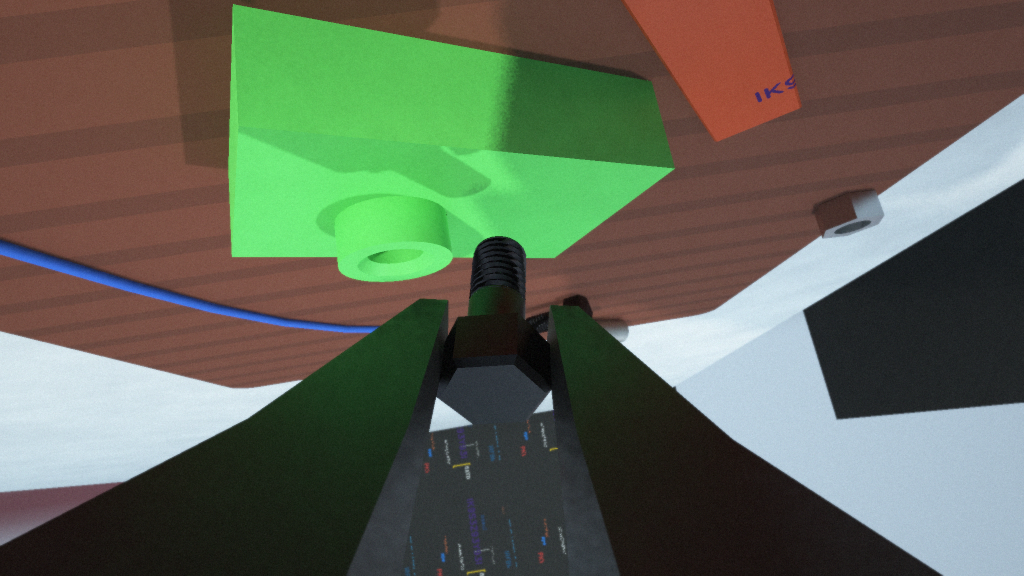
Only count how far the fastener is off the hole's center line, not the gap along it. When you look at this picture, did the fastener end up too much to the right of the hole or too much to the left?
right
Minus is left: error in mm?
19.7 mm
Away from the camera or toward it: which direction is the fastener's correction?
Away from the camera.
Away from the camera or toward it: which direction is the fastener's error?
Toward the camera.
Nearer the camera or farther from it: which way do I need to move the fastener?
Farther from it.
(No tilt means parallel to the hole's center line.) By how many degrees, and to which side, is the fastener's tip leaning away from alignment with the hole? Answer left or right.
11 degrees, right
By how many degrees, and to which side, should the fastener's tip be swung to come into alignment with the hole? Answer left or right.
11 degrees, left
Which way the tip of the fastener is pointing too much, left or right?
It points too much to the right.
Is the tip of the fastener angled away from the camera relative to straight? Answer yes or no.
yes
